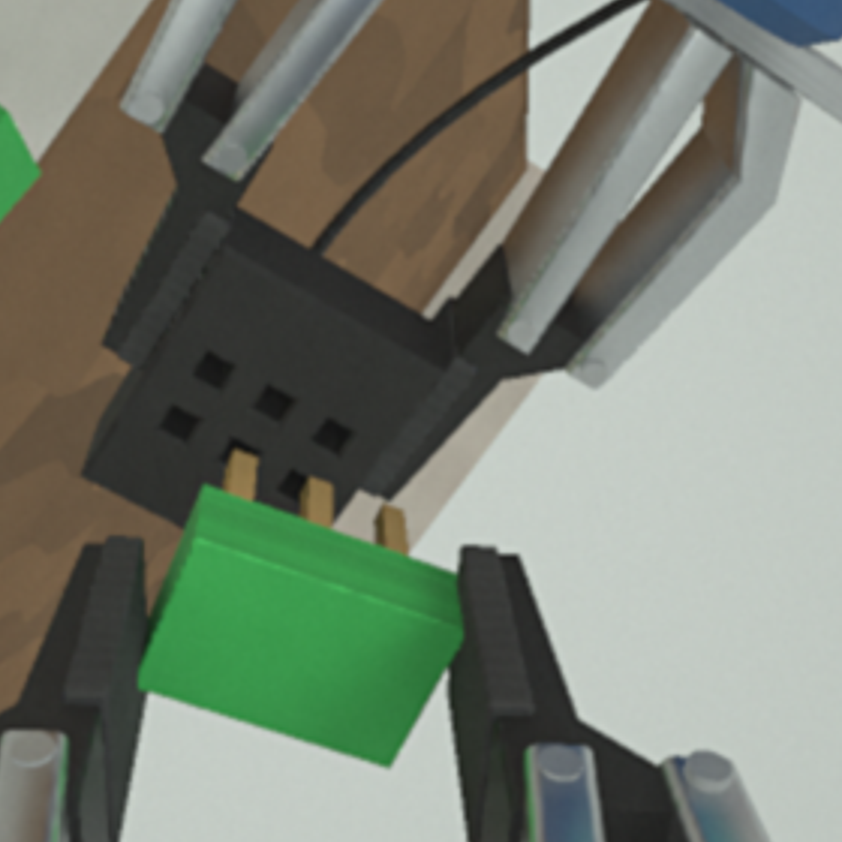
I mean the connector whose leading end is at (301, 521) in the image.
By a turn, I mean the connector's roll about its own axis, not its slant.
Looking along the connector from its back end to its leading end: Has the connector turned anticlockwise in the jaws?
no
